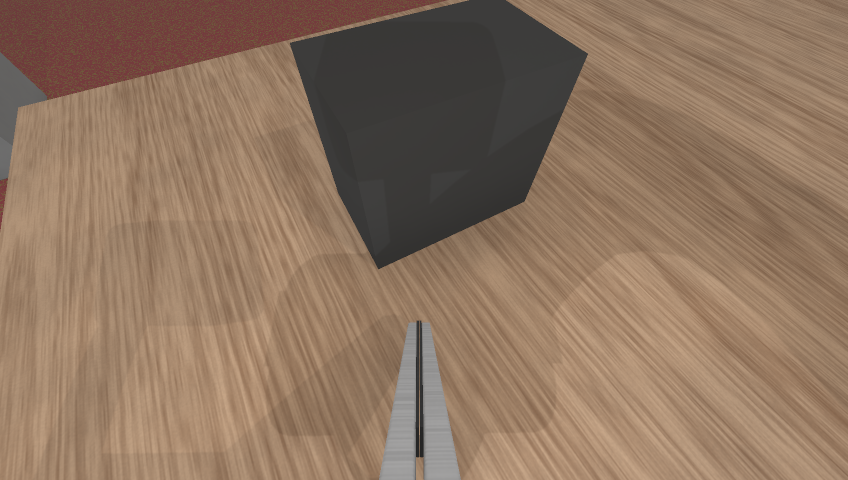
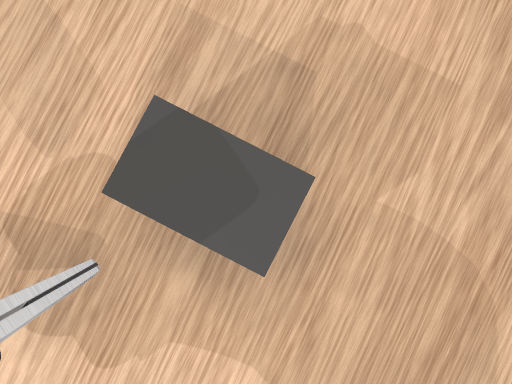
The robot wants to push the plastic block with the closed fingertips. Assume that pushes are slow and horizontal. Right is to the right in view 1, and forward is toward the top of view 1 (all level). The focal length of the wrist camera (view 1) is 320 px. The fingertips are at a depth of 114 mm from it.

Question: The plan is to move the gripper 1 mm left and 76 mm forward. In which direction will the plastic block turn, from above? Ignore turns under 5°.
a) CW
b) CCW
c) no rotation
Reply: a

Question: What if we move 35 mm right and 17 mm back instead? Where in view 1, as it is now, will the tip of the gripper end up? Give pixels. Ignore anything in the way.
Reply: (524, 385)

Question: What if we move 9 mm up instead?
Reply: (419, 324)
